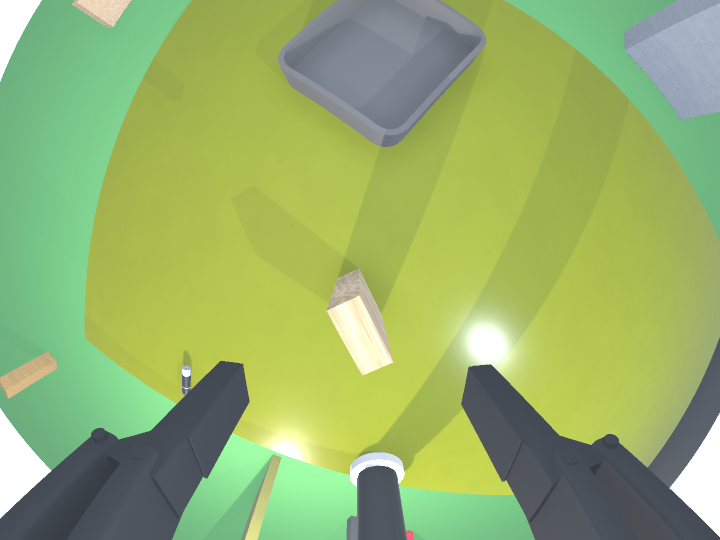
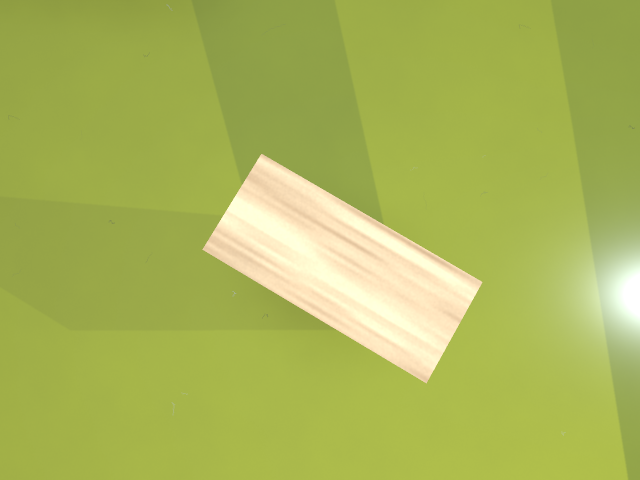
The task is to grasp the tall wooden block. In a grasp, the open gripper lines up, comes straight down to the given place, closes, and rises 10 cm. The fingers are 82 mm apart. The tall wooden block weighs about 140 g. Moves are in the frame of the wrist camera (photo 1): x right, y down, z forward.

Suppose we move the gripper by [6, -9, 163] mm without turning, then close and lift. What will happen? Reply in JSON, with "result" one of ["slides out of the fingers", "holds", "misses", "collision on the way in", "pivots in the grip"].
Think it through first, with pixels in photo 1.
Open fingertips: [320, 306] and [409, 307]
Their height above the table: 85 mm
Way in: clear.
The fingers overlap it by 41 mm from their tips.
Width at the pads: 40 mm
Once gripped, the pads press on it head-on.
Weight: about 140 g
Center of mass: [360, 312], 14 mm horizontally from the middle of where it's gripped
The pads can hold that.
Answer: {"result": "holds"}

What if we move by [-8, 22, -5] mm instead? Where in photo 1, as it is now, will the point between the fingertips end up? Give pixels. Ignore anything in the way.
[334, 447]

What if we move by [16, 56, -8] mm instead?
[393, 509]

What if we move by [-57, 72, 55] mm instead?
[268, 449]

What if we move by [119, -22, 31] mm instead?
[571, 307]
